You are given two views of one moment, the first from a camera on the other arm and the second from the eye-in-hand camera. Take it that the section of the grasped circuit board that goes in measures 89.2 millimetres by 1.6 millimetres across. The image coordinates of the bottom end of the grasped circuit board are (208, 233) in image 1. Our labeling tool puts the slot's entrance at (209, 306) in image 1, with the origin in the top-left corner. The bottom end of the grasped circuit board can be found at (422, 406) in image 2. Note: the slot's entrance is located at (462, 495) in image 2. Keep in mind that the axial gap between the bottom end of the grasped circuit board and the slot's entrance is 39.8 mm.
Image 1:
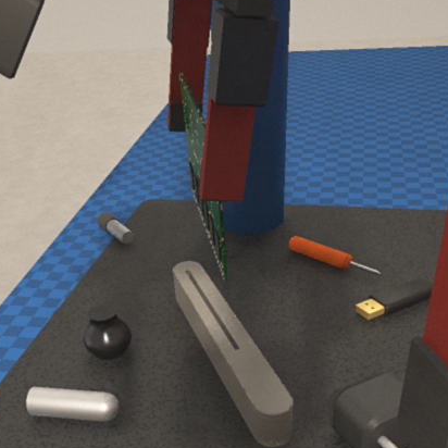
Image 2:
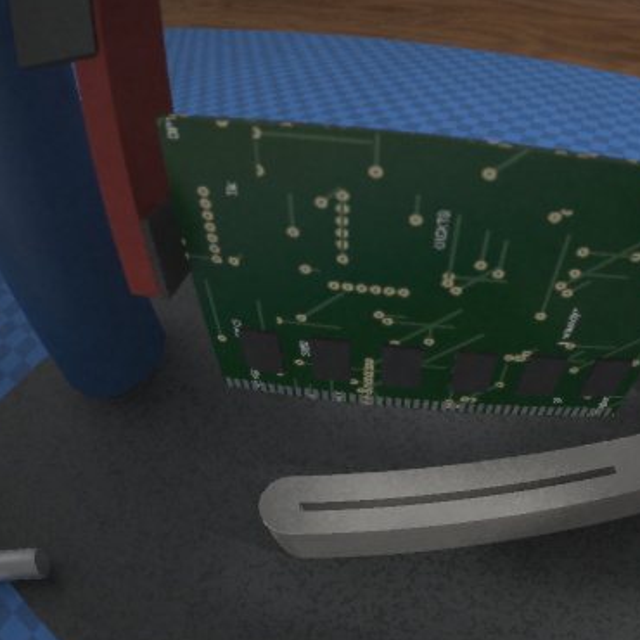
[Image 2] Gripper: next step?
Tilt the grasped circuit board's back end 6.8° left and 2.9° away from the camera, pivoting on its lower end. Roll it 7.6° counterclockwise, as seen from its back end. Shift the grasped circuit board 9.6 mm right and 3.5 mm toward the camera. Then push it straight in.
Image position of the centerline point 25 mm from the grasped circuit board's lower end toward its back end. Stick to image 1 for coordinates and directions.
(204, 191)
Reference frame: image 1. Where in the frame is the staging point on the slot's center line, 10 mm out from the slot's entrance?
(208, 291)
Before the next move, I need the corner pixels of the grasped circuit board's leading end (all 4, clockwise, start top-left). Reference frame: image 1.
(193, 194), (195, 194), (226, 279), (223, 279)
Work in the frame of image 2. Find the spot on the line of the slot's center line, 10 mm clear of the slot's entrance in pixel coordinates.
(462, 479)
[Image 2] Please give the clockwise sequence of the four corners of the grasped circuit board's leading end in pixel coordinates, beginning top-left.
(236, 382), (602, 411), (603, 416), (235, 387)
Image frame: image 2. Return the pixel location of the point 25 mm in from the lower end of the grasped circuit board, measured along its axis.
(433, 337)
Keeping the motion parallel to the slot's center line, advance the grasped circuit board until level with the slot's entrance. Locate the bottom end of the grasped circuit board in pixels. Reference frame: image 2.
(427, 484)
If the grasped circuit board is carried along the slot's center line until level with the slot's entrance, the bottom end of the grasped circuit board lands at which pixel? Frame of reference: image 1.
(212, 296)
